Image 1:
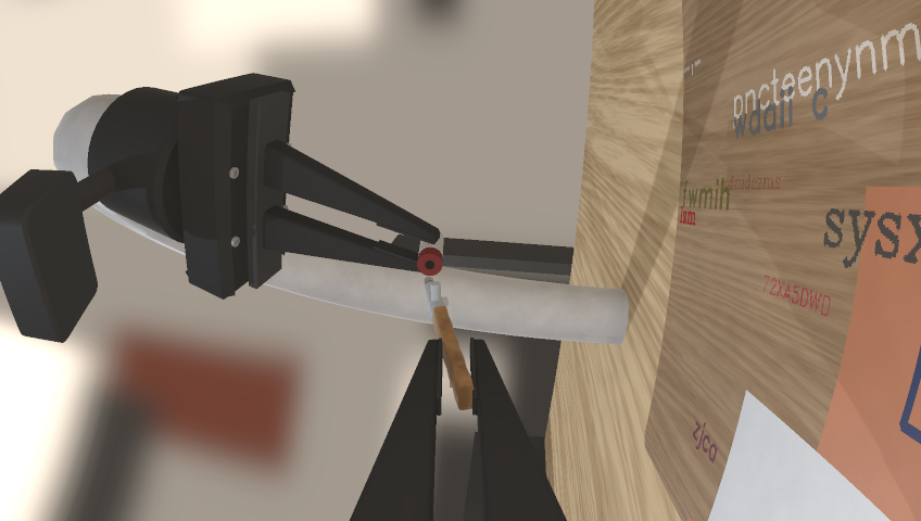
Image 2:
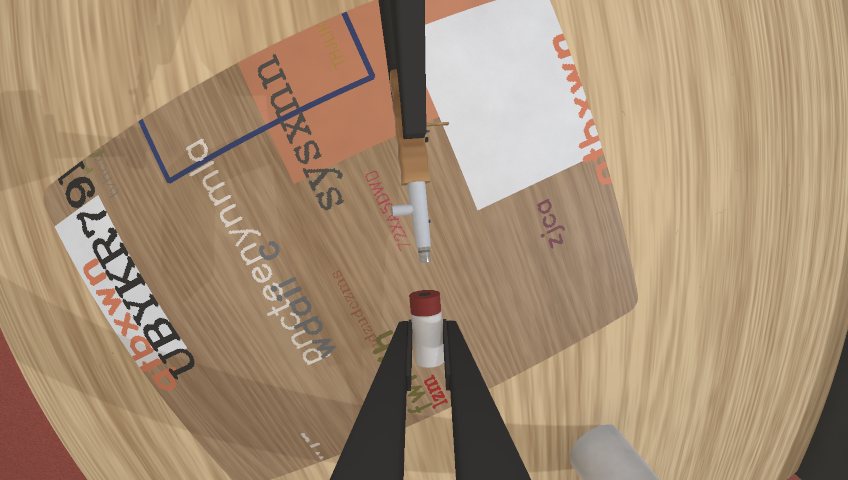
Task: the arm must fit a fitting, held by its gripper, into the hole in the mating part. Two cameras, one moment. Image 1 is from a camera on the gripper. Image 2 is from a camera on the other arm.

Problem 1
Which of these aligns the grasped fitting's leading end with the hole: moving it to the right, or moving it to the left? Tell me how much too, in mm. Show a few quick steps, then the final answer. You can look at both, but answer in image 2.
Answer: Tip at [425, 262], hole at [424, 294]
Gap along the axis ≈ 10.3 mm
Pushed straight in, it lands at [427, 293]
Its miss has a component of 3.4 px to the right
Scale that way ≈ 3.13 px/mm
Offset = 3.4 / 3.13 = 1.1 mm
=> 1.1 mm left
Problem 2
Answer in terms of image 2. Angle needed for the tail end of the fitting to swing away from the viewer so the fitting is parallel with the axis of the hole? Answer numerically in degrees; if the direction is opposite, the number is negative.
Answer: -11
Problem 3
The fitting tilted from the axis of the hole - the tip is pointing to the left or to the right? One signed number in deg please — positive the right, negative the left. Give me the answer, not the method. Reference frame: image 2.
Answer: 2
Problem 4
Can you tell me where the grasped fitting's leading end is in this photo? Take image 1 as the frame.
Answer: [428, 280]
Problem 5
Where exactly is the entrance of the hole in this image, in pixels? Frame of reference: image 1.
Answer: [429, 264]
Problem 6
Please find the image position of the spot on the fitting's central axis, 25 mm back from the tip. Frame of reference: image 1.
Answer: [440, 317]
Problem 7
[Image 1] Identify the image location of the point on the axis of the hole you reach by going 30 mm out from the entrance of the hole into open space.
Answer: [425, 306]
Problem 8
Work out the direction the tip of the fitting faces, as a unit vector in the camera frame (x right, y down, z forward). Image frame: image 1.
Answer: [-0.21, -0.45, 0.87]
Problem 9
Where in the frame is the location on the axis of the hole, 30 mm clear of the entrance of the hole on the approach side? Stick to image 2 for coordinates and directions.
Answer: [416, 200]
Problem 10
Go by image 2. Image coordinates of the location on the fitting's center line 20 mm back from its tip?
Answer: [417, 199]
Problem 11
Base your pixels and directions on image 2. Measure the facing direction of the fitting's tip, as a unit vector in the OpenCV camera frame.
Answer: [0.12, 0.99, -0.03]
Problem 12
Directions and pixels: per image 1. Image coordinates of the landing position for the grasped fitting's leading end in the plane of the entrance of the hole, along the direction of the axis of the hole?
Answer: [429, 267]
